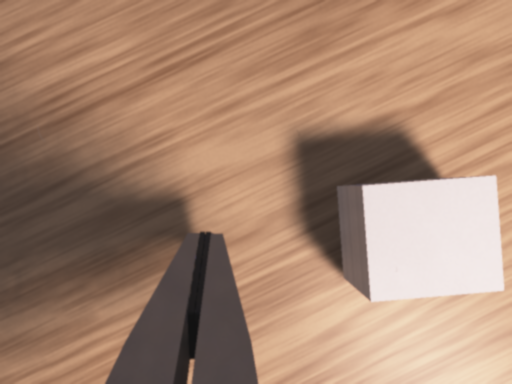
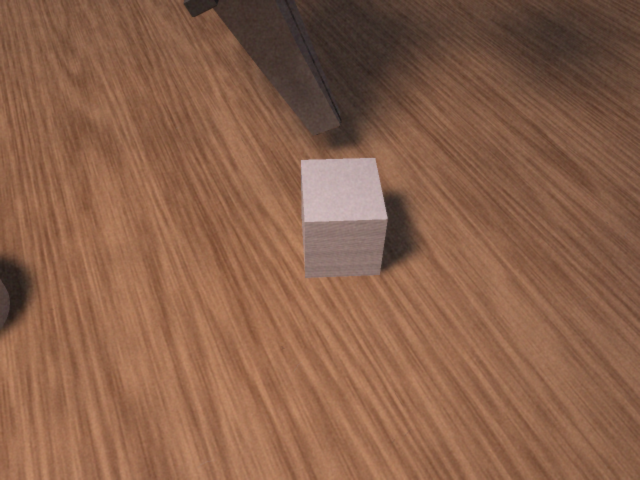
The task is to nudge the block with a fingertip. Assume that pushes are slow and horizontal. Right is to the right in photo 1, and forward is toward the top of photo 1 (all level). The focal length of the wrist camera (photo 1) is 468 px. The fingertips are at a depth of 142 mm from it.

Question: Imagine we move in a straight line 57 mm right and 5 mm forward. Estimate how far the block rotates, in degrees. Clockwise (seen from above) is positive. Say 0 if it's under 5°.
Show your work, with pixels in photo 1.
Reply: The push goes from [206, 251] to [391, 235].
In photo 1, it goes mostly right.
The center of mass is at [411, 232].
The push's line passes through the center of mass.
Pushing right, through the center of mass, slides it with almost no turn.
Answer: 0
